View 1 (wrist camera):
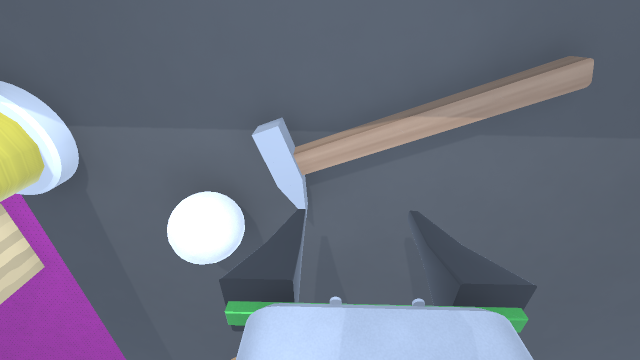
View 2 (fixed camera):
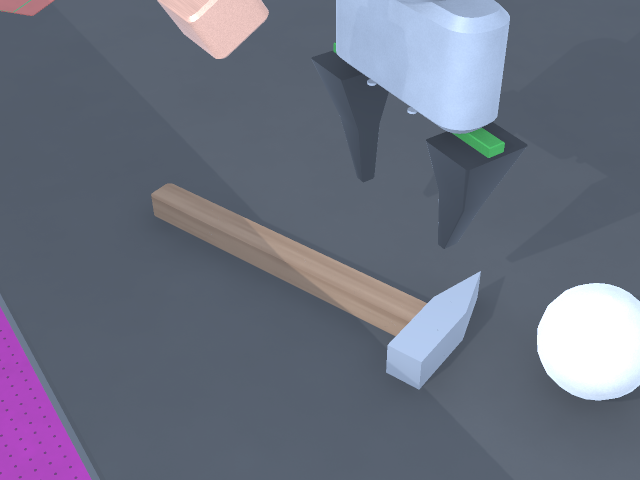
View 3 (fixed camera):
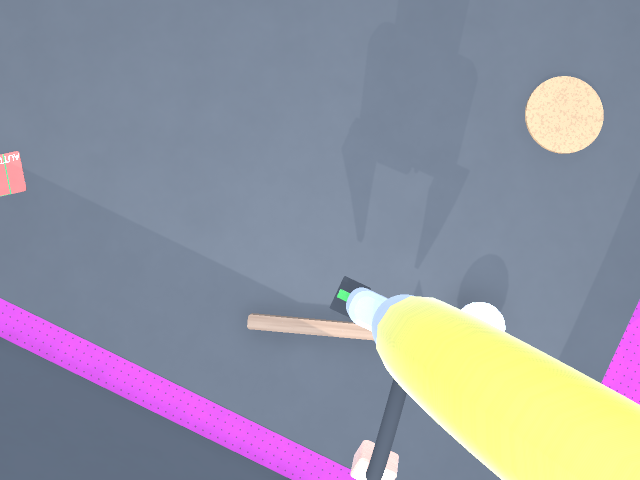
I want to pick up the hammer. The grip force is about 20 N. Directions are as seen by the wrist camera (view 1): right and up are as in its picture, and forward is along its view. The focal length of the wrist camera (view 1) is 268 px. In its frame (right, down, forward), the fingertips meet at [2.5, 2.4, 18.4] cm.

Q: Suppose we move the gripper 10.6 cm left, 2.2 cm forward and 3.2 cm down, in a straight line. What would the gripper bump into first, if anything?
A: The ball

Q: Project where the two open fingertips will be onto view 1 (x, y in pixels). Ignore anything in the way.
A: [169, 251] and [260, 253]

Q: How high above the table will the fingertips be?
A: 5.2 cm
